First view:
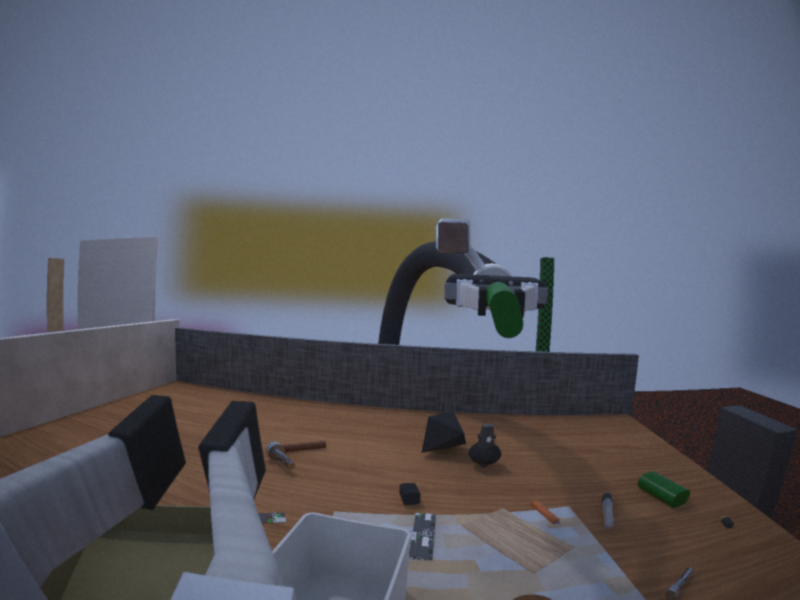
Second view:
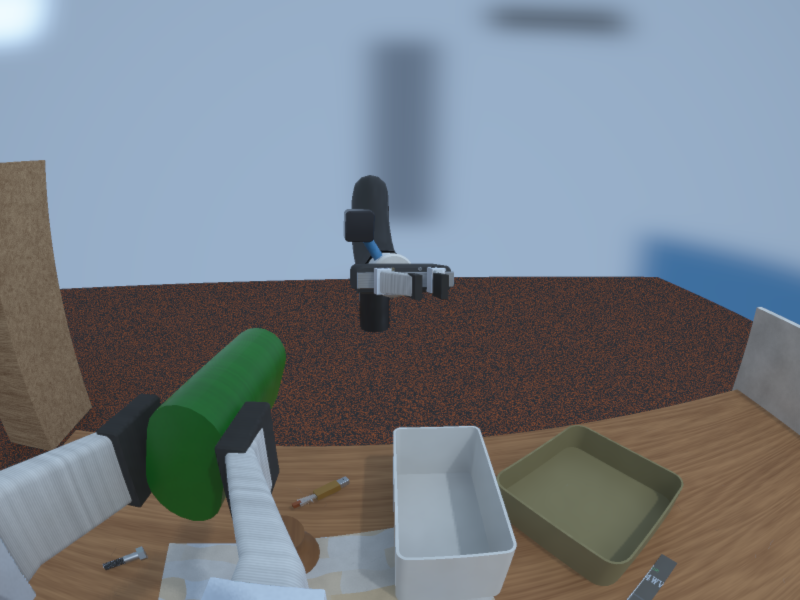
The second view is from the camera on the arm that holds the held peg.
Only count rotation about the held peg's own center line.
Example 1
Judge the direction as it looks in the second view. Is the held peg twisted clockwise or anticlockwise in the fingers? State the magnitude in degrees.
18 degrees clockwise

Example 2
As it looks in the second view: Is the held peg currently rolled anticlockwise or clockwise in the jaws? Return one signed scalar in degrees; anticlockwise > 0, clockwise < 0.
-18
